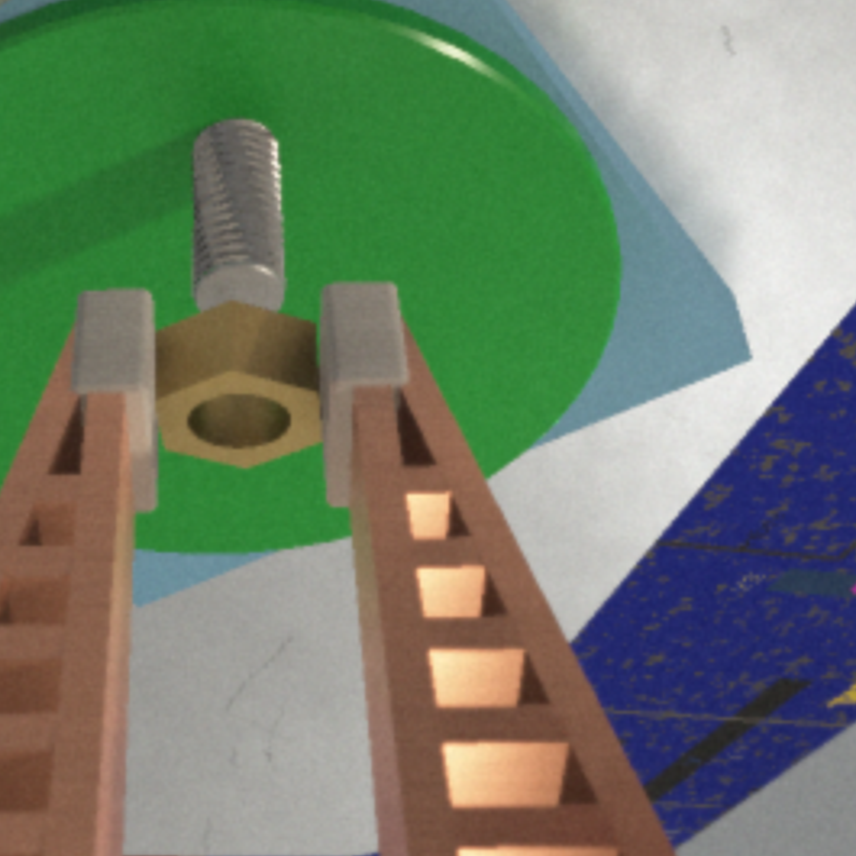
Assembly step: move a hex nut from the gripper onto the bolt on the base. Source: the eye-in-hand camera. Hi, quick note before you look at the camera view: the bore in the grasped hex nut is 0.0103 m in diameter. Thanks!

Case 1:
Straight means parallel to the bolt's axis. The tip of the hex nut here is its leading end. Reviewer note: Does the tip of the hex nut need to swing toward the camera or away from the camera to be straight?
The tip needs to swing 7° away from the camera.
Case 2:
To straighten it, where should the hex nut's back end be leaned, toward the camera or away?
It should be leaned toward the camera.
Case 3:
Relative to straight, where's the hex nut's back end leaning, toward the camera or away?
It's leaning away from the camera.
